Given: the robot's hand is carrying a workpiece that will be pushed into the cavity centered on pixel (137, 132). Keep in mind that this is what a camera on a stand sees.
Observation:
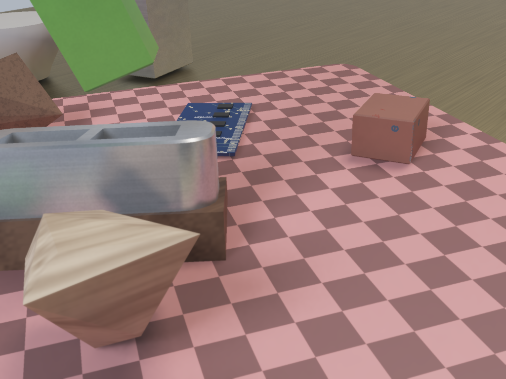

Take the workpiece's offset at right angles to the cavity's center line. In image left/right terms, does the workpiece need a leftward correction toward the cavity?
No

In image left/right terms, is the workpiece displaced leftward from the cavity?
Yes

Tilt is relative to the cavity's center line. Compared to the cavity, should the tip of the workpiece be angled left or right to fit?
Left.

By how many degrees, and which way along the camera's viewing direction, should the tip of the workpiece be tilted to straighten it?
9° toward the camera

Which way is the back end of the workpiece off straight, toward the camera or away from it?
Toward the camera, by 9°.

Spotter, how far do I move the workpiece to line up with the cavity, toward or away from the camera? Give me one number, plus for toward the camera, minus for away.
-13.7 mm

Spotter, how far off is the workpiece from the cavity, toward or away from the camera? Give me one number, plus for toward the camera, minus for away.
+13.7 mm
